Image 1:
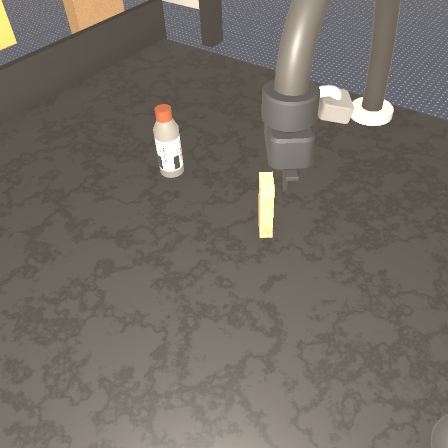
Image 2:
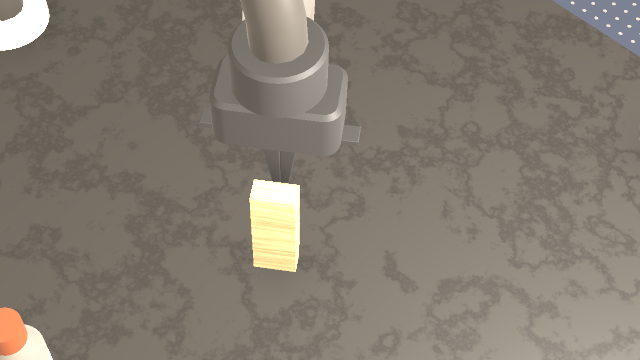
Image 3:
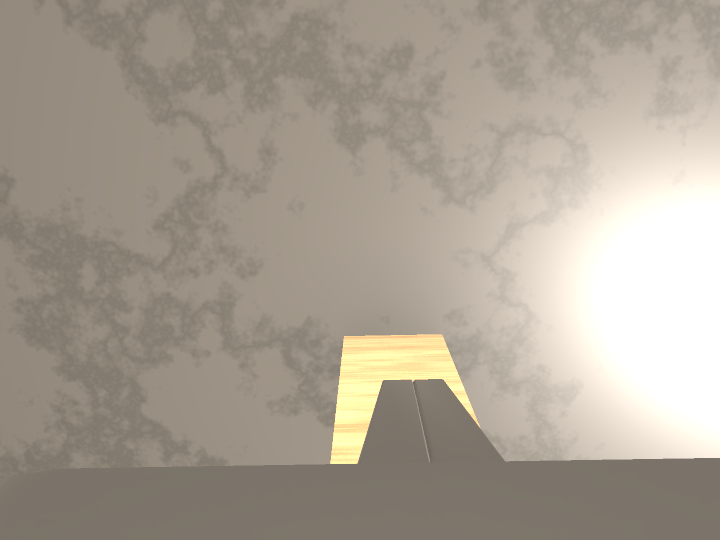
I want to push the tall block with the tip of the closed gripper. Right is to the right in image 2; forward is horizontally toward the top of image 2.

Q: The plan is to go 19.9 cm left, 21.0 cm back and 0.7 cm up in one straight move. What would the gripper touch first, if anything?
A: The tall block
